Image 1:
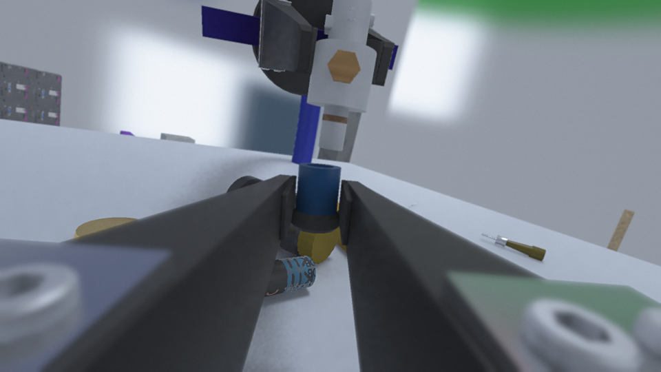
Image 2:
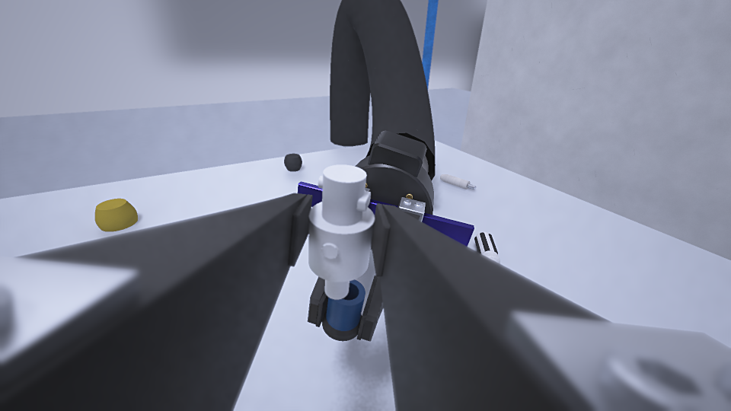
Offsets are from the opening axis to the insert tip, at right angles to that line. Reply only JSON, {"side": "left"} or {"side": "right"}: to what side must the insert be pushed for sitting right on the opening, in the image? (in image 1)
{"side": "left"}
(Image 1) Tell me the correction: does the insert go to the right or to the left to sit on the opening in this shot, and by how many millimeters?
To the left, 3.3 millimeters
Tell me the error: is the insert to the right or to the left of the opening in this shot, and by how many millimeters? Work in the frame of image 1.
To the right, 3.3 millimeters
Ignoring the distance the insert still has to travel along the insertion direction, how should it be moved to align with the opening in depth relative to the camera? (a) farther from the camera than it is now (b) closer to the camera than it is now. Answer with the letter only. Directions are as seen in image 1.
b
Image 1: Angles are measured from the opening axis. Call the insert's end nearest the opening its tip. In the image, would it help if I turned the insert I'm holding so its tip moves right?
Yes
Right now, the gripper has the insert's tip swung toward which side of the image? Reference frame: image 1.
Left
